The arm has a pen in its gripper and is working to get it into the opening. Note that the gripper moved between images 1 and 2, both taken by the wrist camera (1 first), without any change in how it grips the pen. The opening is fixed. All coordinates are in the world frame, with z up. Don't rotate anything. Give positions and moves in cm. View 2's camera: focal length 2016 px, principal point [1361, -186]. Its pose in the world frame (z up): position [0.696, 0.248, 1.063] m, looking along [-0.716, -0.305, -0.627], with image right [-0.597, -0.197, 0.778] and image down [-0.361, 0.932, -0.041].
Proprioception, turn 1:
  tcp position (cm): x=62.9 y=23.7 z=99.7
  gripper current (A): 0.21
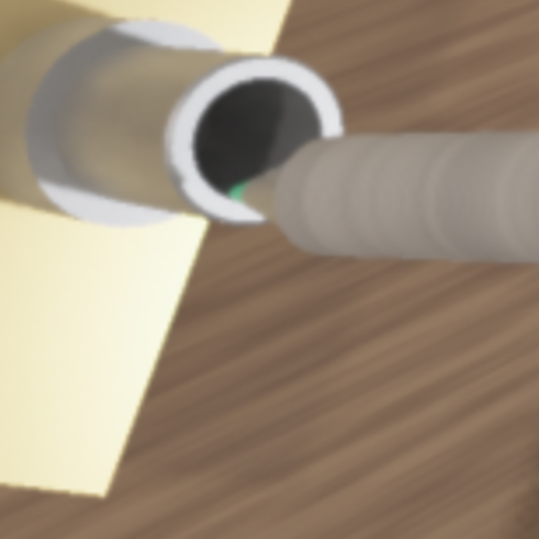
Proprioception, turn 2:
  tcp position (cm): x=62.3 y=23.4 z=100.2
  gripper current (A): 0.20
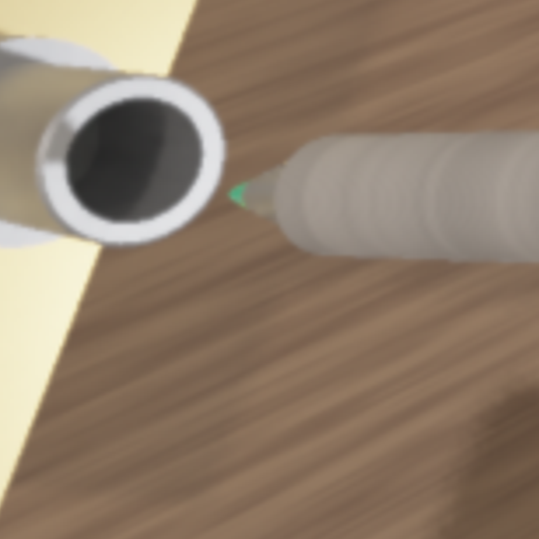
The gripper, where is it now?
x=62.3 y=23.4 z=100.2
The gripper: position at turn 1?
x=62.9 y=23.7 z=99.7
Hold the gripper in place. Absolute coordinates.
x=62.3 y=23.4 z=100.2
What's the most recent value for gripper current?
0.20 A
